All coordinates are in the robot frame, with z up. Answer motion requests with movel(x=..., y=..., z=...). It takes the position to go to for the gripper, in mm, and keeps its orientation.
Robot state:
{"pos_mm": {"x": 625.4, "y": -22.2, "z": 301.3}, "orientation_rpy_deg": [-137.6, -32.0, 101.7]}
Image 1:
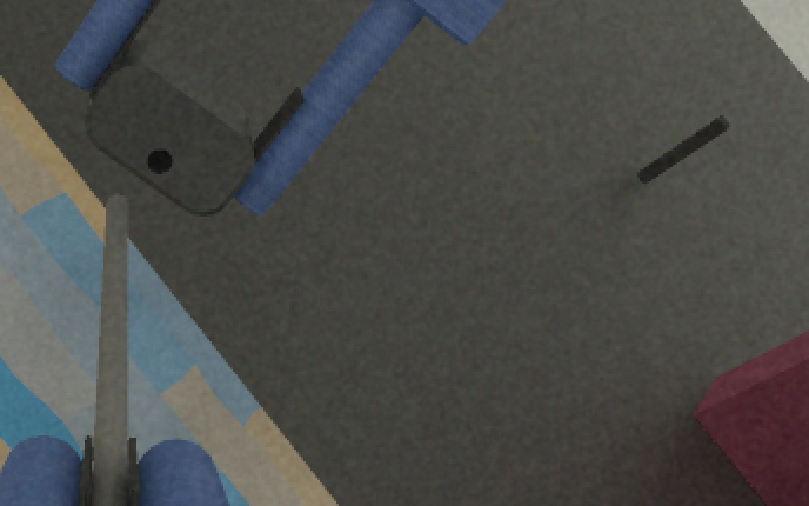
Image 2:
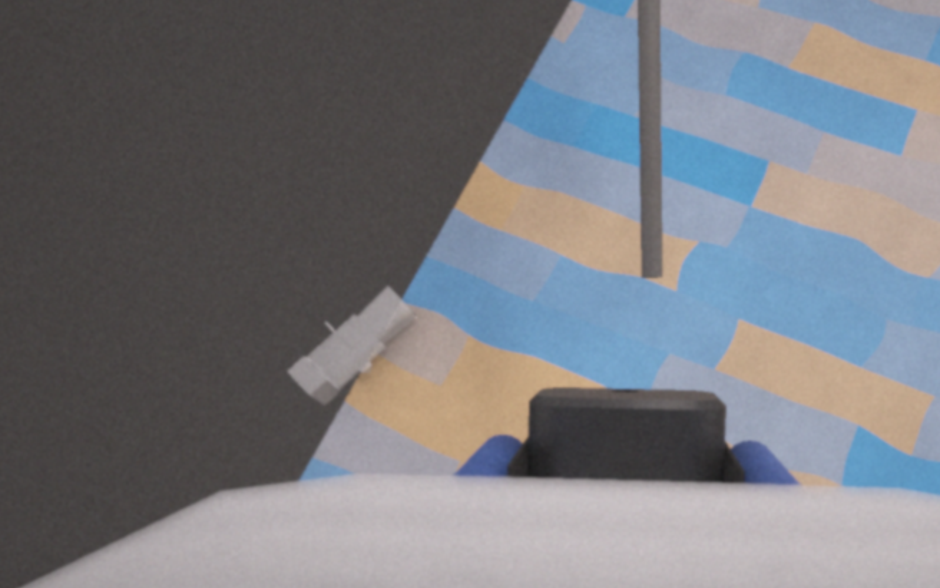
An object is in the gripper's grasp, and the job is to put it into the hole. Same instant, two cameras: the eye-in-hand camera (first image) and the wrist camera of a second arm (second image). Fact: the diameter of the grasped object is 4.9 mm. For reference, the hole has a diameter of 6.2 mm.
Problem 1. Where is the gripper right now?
{"x": 625.4, "y": -22.2, "z": 301.3}
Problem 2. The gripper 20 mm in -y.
movel(x=625.4, y=-42.2, z=301.3)
